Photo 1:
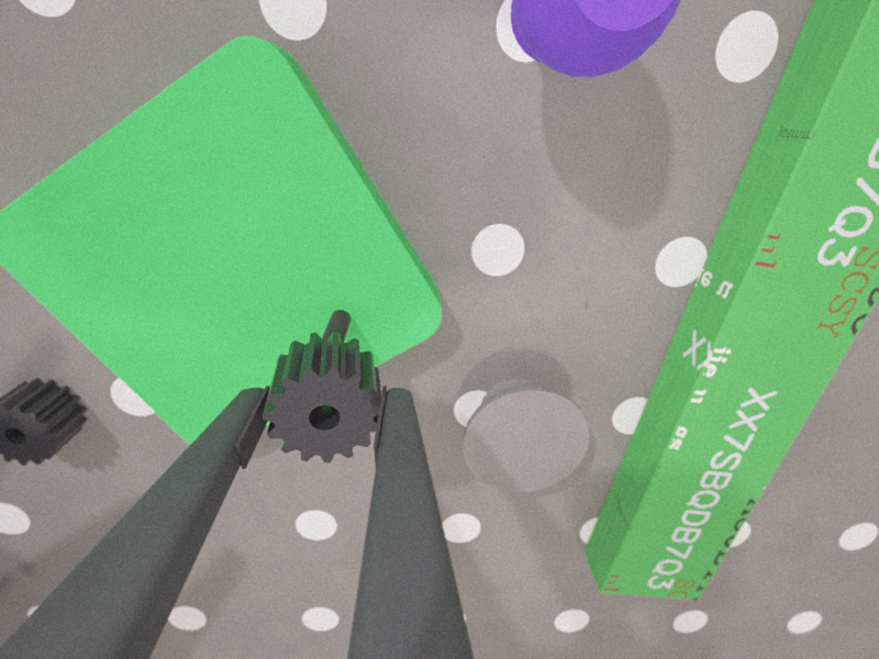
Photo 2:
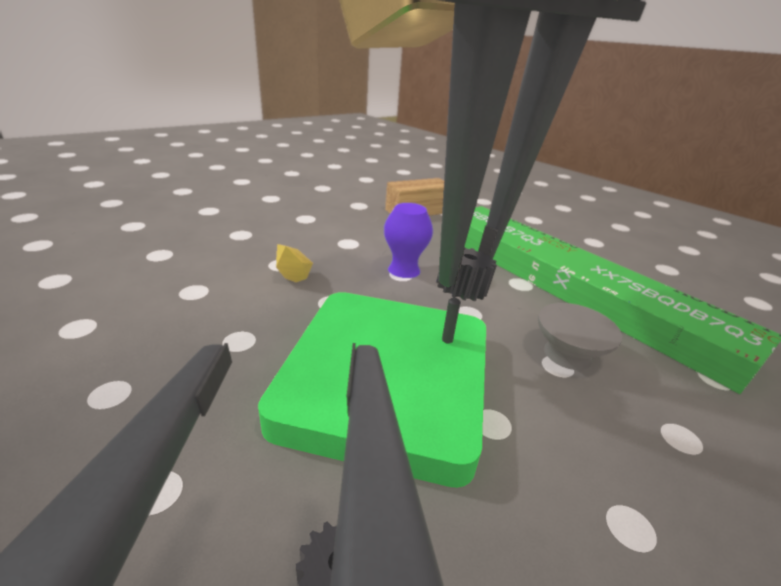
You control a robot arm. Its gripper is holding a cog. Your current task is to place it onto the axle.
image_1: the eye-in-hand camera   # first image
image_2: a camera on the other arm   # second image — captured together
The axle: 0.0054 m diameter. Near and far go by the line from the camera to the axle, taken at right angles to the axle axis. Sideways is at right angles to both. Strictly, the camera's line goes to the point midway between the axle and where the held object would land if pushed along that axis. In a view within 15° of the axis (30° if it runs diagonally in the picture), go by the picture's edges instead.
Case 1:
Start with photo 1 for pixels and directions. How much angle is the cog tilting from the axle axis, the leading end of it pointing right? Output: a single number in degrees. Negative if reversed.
-8
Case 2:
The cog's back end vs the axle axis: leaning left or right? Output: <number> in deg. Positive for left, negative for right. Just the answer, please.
-8
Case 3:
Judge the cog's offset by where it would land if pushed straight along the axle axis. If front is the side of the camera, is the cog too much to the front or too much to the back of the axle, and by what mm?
Too much to the back, 0.8 mm.
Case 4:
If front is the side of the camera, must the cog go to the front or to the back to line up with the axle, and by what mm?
To the front, 0.8 mm.
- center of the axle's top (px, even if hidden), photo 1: (326, 357)
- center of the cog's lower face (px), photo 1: (327, 376)
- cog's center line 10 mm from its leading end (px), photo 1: (325, 404)
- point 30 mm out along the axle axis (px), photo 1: (294, 443)
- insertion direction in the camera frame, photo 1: [-0.04, -0.42, 0.91]
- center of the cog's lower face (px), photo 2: (461, 288)
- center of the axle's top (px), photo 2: (454, 299)
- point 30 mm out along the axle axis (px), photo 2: (466, 235)
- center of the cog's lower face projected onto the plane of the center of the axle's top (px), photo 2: (459, 300)
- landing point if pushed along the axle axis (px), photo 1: (332, 362)
